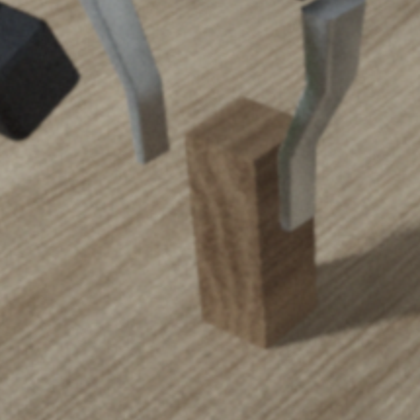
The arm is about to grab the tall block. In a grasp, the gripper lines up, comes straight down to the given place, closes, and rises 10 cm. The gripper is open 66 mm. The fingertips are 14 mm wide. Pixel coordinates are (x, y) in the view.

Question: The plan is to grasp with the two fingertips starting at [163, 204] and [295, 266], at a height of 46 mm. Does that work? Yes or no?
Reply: Yes
